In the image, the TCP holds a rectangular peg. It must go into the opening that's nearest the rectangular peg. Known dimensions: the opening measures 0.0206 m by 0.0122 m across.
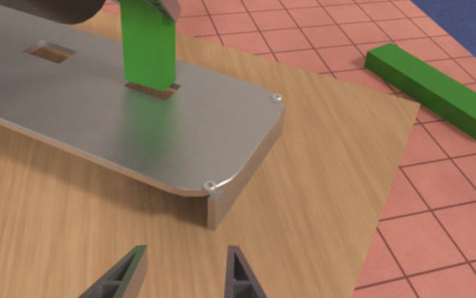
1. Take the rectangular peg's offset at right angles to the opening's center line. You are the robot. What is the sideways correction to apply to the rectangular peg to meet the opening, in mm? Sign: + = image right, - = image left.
+0.8 mm
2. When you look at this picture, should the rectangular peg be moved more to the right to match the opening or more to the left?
right
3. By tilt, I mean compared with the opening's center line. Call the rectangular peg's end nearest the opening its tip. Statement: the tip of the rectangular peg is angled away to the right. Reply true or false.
false
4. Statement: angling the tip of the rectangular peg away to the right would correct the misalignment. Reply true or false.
true
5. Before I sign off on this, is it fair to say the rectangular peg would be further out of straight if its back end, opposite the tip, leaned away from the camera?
Yes
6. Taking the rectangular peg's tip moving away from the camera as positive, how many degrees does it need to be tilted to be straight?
2.6°
